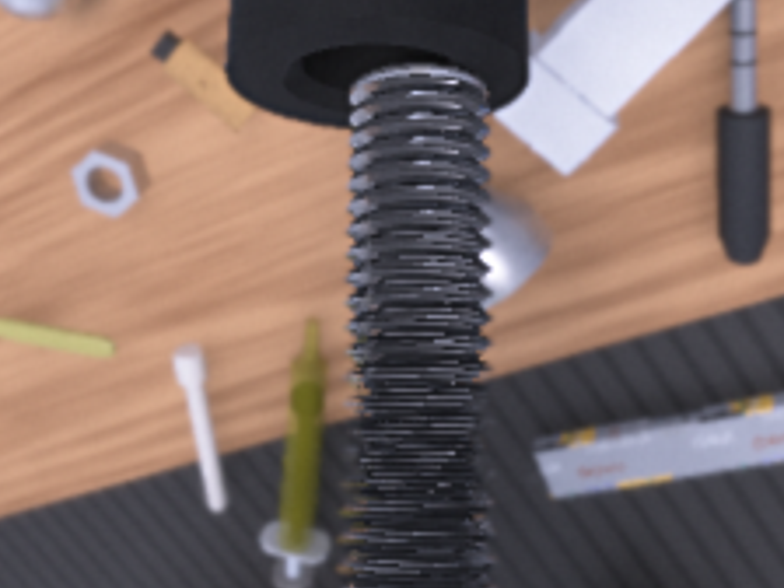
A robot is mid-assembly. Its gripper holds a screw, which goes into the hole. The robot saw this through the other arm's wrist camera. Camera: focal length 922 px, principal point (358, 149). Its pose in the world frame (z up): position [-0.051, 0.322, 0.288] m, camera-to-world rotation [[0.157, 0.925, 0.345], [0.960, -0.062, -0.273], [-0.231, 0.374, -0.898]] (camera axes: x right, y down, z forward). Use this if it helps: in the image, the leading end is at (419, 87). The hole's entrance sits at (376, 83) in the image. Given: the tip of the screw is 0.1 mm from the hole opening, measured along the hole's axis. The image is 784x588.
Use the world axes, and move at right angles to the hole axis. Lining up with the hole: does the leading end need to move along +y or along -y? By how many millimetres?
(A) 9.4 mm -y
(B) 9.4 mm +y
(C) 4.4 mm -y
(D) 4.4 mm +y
C
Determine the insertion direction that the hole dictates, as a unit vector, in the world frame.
[-0.77, 0.00, -0.63]
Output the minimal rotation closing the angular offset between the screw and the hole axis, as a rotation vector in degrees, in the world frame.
[0, 0, 0]
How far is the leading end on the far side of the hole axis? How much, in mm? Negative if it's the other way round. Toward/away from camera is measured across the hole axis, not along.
1.0
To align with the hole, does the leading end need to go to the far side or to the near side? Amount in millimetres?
1.0 mm to the near side
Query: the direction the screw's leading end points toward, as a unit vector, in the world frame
[-0.77, 0.00, -0.63]
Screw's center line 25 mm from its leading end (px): (418, 309)
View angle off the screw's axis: 68.5 degrees
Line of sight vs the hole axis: 68.2 degrees
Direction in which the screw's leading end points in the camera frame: [0.03, -0.95, 0.30]
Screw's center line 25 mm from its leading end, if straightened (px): (418, 309)
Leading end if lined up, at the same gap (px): (376, 84)
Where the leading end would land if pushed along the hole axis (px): (419, 86)
